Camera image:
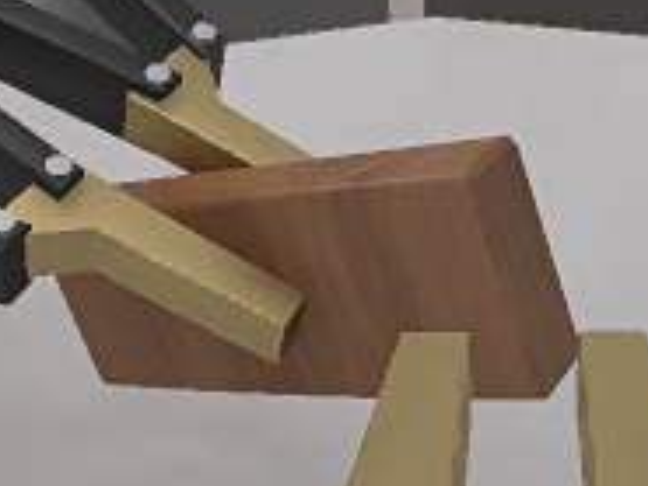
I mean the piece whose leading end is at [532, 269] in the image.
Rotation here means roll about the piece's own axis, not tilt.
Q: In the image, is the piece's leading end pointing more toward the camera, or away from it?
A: toward

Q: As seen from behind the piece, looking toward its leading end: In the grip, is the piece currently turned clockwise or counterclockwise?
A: counterclockwise

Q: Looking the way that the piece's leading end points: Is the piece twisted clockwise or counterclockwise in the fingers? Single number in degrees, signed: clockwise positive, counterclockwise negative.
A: -12

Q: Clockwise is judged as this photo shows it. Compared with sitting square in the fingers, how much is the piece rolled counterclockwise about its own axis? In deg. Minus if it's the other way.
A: -12

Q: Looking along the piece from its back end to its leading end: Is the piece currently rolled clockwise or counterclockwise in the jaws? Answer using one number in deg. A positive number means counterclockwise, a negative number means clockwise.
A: 12
